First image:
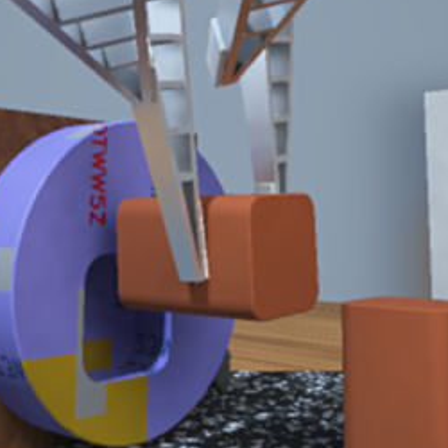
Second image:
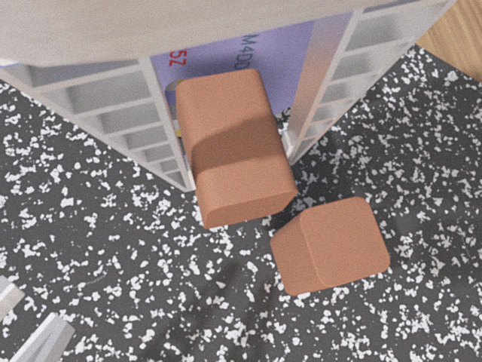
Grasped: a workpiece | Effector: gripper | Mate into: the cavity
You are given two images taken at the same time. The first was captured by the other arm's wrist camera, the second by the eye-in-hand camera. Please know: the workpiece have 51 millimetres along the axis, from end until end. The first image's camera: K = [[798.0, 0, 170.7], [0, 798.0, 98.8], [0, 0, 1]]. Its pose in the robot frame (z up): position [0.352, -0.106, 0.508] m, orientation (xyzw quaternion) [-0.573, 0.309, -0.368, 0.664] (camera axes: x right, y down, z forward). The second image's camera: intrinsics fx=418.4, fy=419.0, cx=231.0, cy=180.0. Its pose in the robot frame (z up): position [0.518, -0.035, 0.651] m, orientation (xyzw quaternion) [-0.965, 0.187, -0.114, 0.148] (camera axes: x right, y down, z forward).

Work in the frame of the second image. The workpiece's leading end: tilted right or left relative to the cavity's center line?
Left
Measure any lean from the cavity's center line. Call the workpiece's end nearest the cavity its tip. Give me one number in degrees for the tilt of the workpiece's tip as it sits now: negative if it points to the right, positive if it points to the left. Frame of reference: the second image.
+2°
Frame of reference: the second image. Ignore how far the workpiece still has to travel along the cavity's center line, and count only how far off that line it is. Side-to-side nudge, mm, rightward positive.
-4.5 mm
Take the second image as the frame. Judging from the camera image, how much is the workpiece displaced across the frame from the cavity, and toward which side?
4.5 mm toward the right
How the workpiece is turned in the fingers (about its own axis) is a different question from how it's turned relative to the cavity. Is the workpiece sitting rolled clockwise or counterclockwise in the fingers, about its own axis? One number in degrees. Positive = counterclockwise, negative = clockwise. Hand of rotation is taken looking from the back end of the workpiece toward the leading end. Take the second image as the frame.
-6
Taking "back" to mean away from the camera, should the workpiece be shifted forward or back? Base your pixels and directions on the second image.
back
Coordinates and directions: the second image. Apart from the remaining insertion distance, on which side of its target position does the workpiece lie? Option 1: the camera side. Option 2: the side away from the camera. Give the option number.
1
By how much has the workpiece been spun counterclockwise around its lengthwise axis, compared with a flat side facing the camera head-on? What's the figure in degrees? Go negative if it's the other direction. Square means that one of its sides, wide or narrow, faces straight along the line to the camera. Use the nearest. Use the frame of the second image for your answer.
-12
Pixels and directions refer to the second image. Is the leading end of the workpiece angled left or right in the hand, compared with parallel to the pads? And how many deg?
0°
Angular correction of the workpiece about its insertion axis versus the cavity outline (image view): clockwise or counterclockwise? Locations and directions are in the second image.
clockwise
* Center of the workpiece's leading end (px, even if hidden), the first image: [153, 249]
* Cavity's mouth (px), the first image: [129, 315]
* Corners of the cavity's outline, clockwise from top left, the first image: [85, 254], [171, 252], [170, 370], [81, 386]
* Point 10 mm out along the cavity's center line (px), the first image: [151, 317]
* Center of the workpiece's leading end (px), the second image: [216, 96]
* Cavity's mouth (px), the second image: [206, 98]
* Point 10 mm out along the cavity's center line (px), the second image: [210, 117]
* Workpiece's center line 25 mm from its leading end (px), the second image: [231, 150]
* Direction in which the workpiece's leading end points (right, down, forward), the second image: [-0.25, -0.92, 0.29]
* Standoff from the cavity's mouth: 11.4 mm
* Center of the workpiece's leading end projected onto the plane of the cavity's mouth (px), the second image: [210, 72]
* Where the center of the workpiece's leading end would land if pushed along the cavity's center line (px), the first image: [129, 248]
